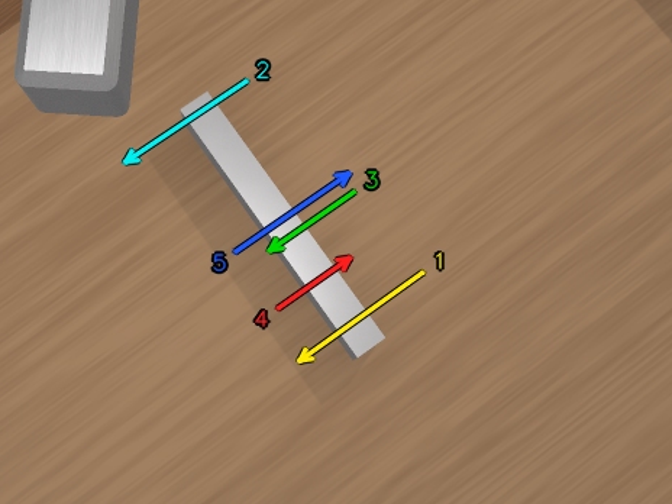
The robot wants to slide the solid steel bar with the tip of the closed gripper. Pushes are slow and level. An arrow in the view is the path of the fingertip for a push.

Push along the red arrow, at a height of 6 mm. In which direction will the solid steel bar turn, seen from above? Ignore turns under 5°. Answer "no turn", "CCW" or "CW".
CCW

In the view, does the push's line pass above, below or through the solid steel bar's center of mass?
Below it

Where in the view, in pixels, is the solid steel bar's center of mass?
(280, 226)

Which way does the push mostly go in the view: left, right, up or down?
right

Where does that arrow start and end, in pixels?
From (278, 308) to (349, 258)
